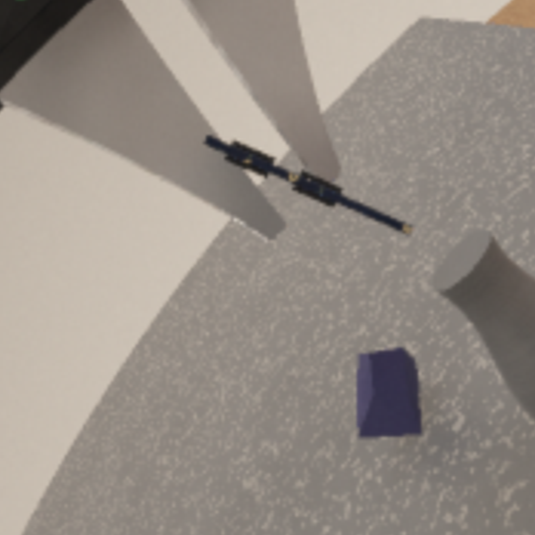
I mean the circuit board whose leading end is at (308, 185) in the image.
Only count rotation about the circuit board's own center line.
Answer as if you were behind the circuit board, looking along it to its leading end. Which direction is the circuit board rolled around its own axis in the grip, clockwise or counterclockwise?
clockwise

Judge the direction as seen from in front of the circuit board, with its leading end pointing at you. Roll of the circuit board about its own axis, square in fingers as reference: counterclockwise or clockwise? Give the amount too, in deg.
counterclockwise, 24.4 degrees

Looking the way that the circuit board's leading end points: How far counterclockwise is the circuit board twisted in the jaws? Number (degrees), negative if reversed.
-24.4

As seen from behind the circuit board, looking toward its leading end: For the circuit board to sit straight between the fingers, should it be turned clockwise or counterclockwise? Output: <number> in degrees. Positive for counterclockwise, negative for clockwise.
24.4
